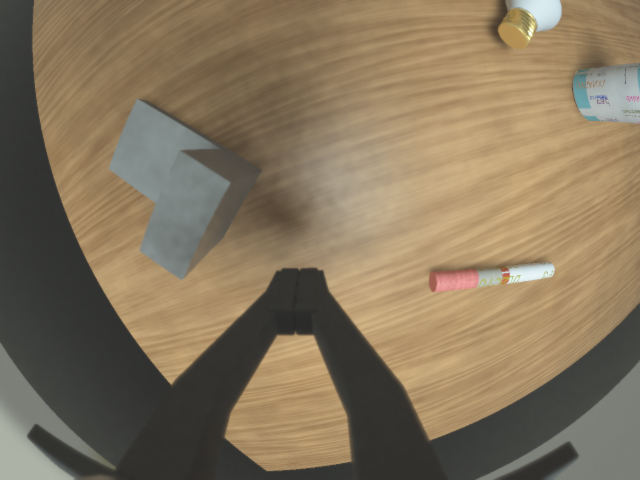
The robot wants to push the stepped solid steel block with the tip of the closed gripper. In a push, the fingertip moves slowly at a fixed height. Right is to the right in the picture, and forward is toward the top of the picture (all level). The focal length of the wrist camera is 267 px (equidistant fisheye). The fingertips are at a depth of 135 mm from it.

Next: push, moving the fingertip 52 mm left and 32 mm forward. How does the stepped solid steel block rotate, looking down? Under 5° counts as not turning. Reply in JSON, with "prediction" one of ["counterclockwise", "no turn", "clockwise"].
{"prediction": "no turn"}

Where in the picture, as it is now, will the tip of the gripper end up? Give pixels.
(195, 218)

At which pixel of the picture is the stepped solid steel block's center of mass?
(187, 185)
